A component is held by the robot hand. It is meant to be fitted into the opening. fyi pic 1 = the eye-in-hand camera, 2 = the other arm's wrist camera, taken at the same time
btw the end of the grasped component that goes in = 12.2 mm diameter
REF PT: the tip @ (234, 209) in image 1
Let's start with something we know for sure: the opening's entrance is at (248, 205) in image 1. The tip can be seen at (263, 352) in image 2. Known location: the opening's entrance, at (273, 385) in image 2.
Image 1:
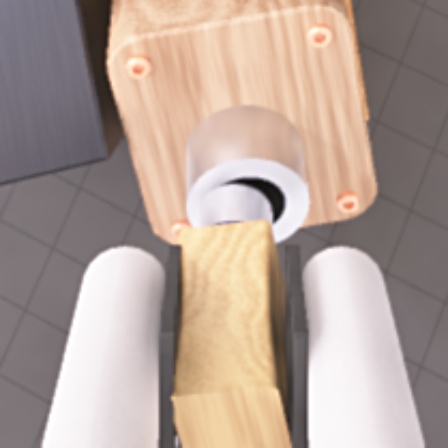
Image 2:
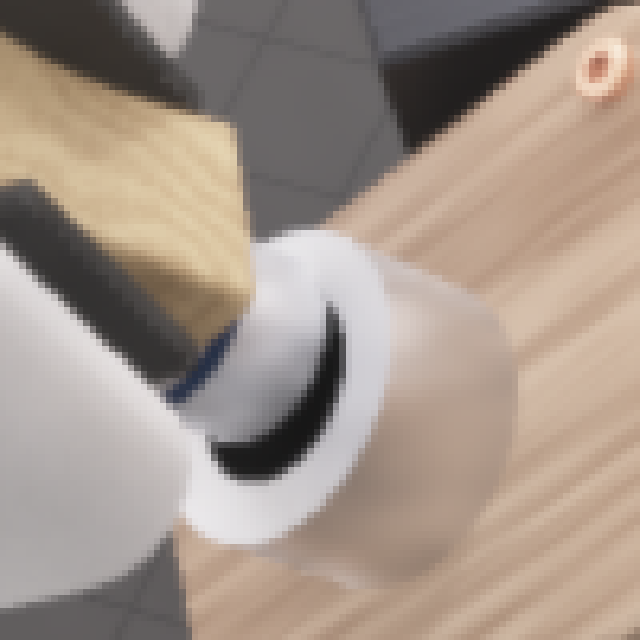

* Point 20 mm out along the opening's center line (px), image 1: (257, 325)
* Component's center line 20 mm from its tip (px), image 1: (234, 333)
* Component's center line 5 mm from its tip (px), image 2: (200, 325)
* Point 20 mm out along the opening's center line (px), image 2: (18, 285)
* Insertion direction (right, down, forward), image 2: [0.62, 0.30, 0.72]
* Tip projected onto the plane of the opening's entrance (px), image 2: (269, 354)
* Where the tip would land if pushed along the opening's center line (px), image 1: (234, 207)
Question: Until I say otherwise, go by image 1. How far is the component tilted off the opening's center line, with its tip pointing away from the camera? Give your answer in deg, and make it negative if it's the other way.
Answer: -2
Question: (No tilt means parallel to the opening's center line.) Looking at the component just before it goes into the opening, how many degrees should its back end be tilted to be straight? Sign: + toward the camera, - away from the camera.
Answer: +2°
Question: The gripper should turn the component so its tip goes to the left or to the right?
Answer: So the tip goes to the left.
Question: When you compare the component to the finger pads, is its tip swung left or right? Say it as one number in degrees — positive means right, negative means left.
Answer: 0
